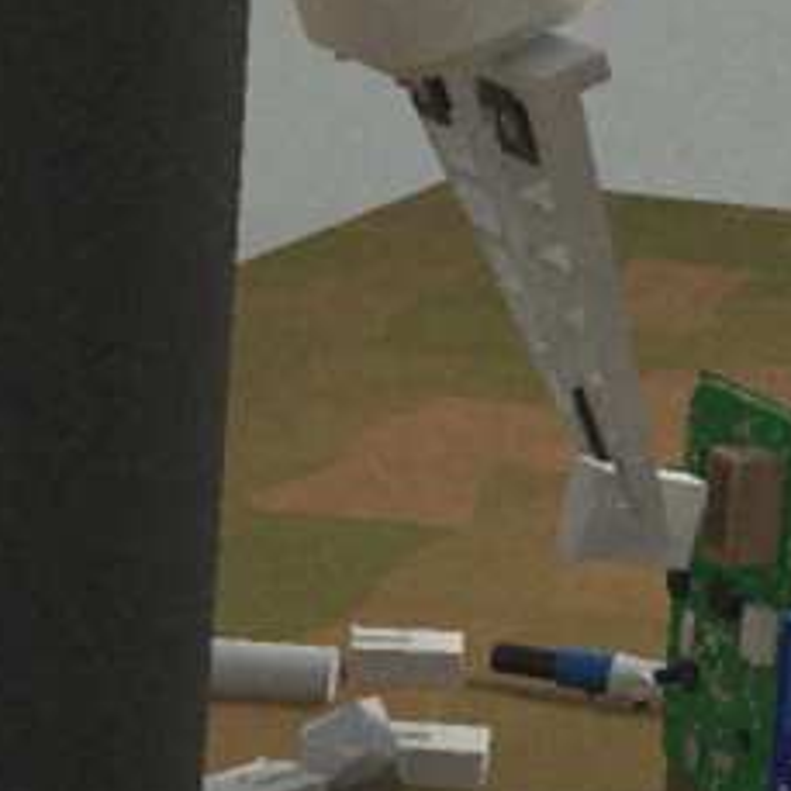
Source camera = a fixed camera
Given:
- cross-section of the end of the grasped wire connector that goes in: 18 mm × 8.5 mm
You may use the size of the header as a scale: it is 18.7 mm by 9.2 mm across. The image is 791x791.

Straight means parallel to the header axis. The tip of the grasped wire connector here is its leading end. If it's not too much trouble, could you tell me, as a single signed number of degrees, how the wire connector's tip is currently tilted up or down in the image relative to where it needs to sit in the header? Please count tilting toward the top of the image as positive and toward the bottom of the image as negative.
-8°

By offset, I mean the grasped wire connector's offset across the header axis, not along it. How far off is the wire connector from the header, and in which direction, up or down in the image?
2.9 mm down

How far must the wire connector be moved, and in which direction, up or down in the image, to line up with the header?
2.9 mm up

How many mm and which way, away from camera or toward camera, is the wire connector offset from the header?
4.0 mm toward the camera.

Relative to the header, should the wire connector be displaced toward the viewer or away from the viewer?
Away from the viewer

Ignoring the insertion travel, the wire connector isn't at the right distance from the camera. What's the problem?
It's too close to the camera.

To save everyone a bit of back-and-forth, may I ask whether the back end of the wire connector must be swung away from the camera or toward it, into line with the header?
Away

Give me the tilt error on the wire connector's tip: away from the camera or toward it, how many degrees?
Away from the camera, 7°

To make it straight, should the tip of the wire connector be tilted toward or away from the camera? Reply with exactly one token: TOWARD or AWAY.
TOWARD
